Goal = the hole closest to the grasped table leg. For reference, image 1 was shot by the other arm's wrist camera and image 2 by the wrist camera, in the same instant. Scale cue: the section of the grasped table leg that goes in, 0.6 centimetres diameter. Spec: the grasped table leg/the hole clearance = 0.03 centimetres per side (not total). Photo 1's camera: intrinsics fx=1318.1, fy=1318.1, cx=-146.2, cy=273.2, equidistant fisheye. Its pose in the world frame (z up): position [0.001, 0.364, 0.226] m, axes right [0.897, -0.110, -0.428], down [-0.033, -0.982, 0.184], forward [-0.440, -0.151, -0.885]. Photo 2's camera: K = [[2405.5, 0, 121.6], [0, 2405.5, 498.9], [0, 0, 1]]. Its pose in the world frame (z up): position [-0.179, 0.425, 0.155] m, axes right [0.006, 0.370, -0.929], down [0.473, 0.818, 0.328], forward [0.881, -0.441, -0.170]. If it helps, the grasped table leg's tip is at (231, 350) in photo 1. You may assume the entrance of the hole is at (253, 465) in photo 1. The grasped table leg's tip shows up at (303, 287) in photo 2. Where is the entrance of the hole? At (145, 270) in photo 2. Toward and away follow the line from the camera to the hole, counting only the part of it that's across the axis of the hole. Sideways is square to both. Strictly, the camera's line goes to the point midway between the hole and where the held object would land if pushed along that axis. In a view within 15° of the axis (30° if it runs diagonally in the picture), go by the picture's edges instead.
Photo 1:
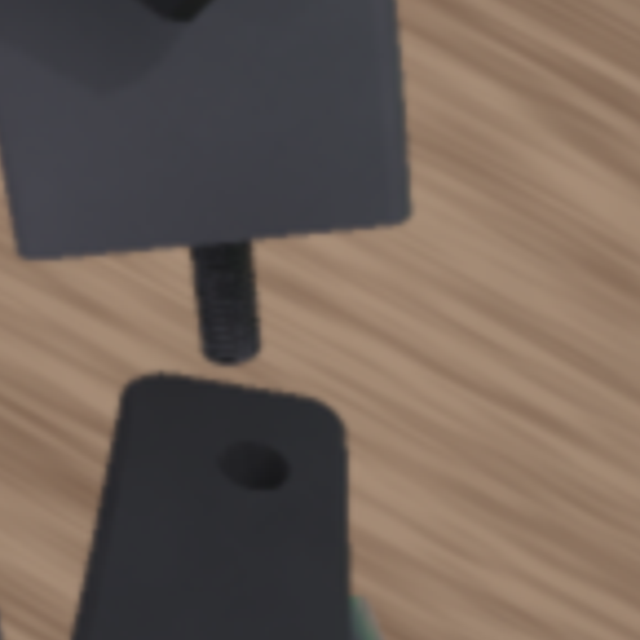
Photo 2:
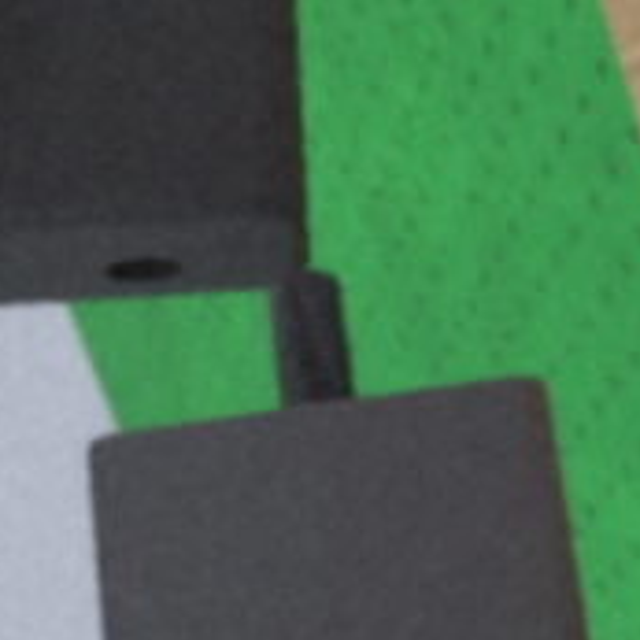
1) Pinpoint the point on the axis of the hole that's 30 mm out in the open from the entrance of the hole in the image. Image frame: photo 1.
(326, 168)

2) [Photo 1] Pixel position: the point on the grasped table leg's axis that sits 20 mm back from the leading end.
(210, 157)

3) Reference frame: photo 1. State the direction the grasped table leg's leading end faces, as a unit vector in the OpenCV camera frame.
[0.22, 0.88, 0.42]

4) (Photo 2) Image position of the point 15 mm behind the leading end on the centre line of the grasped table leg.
(324, 456)

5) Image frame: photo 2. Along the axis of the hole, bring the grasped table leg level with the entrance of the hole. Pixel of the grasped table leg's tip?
(301, 248)

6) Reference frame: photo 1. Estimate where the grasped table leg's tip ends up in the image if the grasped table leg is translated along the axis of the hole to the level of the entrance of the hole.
(225, 377)

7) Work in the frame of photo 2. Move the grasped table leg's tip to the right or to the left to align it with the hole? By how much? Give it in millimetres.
12.4 mm left

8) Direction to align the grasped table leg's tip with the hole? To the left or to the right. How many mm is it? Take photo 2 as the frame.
12.4 mm left

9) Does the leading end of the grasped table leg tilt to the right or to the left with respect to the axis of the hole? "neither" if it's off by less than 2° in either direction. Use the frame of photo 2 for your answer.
Left

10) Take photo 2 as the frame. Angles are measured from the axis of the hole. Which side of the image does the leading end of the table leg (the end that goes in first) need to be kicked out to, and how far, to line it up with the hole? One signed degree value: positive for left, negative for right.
-3°

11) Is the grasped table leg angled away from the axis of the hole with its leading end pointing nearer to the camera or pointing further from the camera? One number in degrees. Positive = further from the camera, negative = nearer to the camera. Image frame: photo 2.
16

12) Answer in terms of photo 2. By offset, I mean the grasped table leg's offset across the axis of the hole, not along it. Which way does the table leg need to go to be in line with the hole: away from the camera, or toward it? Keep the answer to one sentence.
It needs to go away from the camera.

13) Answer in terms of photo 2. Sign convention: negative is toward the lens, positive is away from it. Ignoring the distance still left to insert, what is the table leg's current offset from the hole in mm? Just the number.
-3.7
